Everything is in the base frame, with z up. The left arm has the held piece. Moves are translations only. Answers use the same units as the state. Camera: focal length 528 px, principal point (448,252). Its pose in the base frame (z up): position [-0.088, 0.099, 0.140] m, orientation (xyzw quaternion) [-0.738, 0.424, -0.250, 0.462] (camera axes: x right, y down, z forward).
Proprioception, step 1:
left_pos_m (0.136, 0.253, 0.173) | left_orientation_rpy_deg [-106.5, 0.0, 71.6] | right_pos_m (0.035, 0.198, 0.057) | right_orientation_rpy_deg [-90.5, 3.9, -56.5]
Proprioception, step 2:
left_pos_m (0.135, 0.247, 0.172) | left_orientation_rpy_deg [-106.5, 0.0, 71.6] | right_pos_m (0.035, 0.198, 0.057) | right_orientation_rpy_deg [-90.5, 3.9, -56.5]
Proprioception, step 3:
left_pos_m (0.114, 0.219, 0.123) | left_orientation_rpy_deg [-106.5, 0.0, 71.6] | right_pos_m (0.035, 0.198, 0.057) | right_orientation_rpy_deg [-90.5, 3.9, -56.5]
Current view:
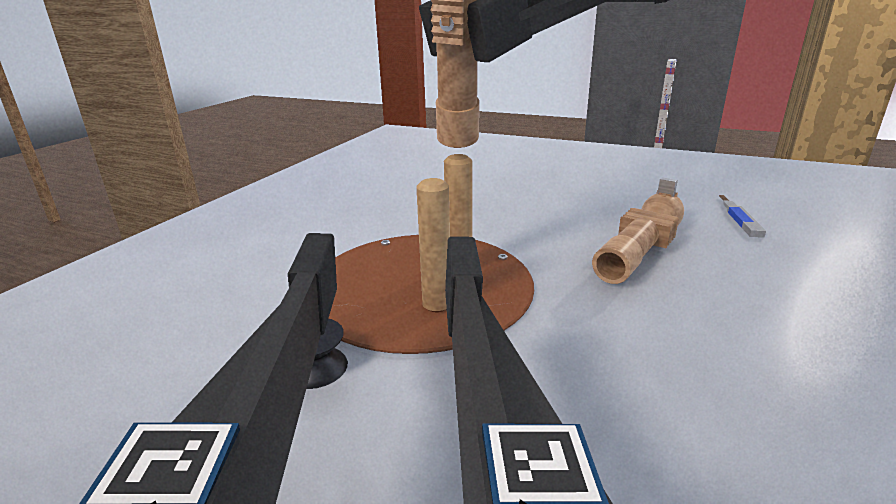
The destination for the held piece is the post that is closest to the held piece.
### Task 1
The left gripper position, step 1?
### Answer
(0.136, 0.253, 0.173)
